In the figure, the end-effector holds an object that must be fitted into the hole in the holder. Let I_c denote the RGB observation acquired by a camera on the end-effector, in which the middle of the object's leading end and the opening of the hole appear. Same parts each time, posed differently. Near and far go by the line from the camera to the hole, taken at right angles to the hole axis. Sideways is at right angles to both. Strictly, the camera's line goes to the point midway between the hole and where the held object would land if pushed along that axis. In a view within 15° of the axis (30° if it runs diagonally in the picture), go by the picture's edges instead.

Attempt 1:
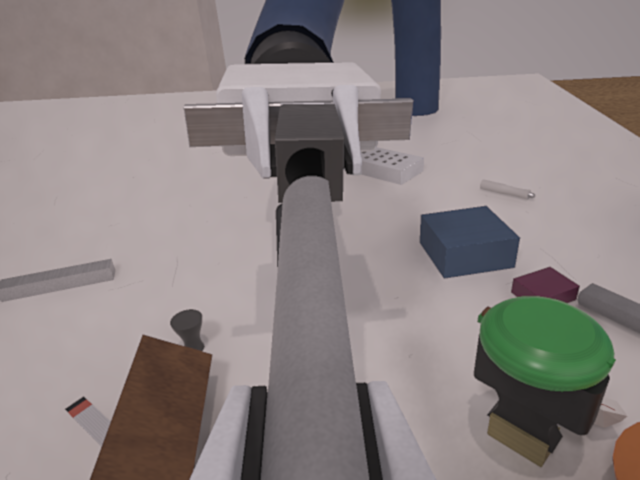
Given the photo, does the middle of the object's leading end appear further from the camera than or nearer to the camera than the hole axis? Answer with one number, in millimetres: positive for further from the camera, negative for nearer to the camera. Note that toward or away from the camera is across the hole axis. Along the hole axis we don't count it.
0.0
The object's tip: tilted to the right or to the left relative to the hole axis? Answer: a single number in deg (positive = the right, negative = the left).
0
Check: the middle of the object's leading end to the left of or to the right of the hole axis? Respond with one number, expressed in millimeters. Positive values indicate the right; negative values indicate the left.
0.0
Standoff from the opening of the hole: 25.4 mm

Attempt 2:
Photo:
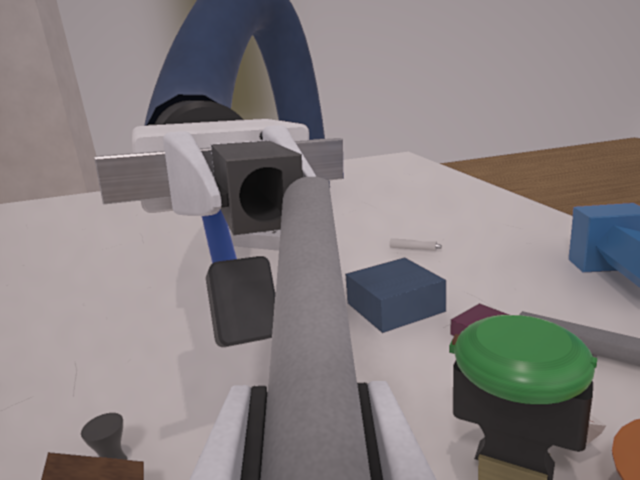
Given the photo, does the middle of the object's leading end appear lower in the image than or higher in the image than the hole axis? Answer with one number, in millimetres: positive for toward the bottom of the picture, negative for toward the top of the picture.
1.2
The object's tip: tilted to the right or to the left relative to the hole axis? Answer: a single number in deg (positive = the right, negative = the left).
15
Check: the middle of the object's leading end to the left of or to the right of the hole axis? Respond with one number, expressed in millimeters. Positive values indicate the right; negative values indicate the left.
11.5
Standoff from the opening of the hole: 8.4 mm

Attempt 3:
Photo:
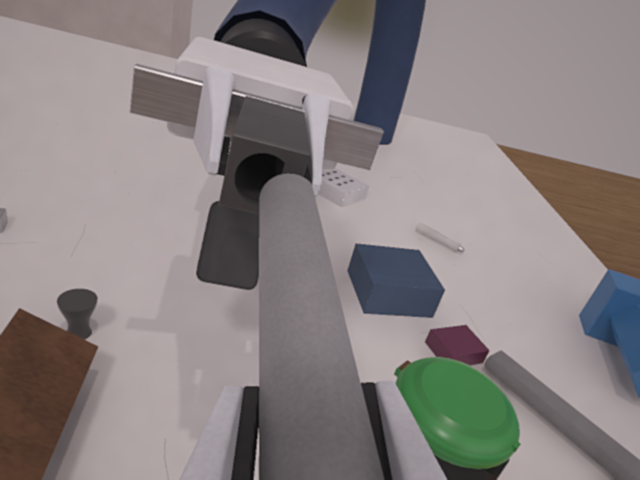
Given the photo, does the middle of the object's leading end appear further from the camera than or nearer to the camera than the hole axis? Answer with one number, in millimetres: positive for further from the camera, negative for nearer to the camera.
2.9
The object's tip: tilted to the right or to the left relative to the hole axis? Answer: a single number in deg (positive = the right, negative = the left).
-3
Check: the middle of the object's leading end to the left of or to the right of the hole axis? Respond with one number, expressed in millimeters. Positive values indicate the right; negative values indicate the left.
7.7
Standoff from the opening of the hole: 6.7 mm

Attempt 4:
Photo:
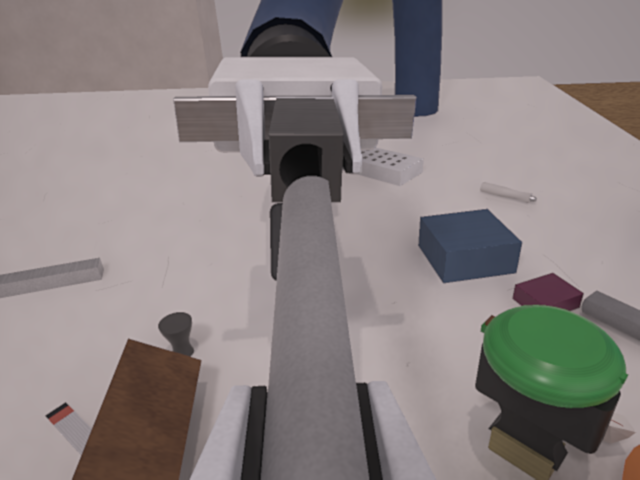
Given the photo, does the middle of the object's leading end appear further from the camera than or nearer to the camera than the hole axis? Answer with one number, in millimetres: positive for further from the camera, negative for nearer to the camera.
4.7
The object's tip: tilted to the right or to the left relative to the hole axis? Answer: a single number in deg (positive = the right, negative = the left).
0
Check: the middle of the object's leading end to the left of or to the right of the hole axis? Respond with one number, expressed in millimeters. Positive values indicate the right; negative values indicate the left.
1.2
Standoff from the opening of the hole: 14.9 mm

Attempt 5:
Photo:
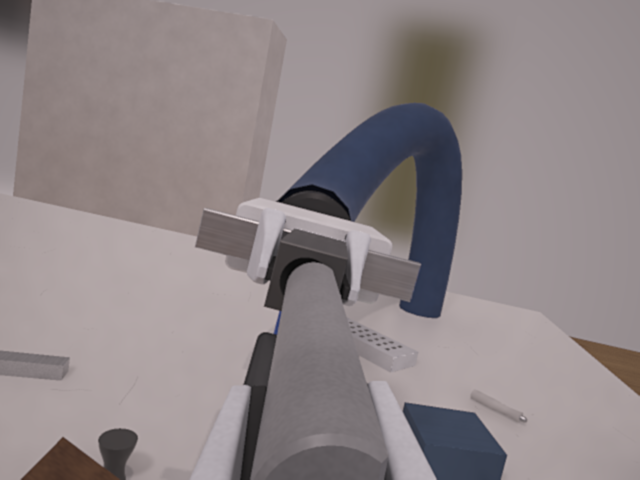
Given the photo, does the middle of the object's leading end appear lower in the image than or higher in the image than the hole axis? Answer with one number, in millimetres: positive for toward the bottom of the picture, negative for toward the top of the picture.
0.3
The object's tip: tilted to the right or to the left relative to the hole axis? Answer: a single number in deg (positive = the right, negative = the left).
-4
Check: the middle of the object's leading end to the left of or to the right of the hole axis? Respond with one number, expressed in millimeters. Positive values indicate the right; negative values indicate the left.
3.0
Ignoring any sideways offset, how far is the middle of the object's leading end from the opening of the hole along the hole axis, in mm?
Unclear from nearly end-on: roughly 0 to 12 mm. A side view would help.

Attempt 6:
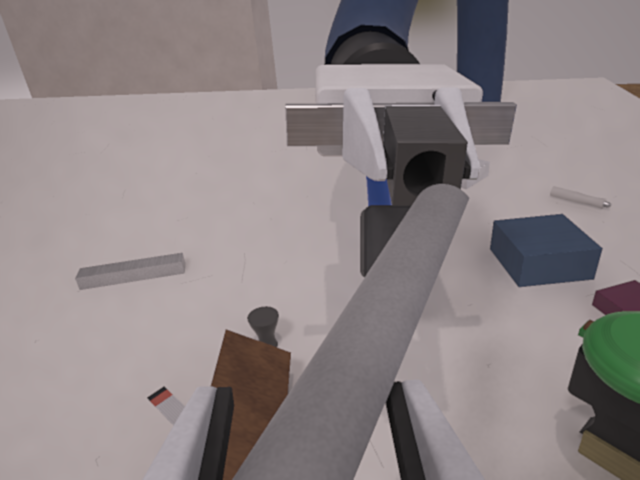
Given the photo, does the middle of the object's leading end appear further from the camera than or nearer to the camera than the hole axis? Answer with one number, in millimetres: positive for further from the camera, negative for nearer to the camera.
0.0
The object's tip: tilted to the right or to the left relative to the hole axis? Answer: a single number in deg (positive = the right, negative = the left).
19
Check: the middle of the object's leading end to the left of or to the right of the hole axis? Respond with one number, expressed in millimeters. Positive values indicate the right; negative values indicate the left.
-0.1
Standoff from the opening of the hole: 28.4 mm
